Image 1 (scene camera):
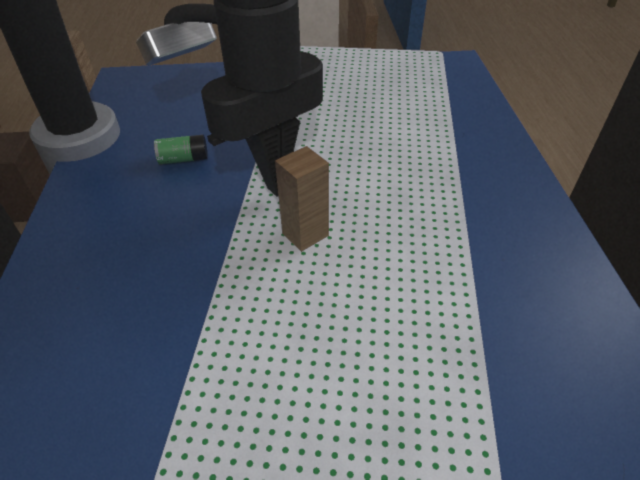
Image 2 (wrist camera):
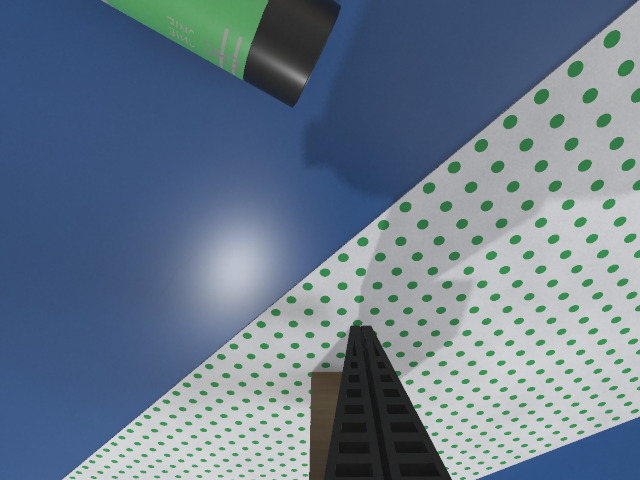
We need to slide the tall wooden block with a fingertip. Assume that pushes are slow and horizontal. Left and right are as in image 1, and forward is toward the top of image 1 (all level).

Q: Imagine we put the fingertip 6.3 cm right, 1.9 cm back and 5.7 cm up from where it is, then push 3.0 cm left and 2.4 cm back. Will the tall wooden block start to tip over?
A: Yes.
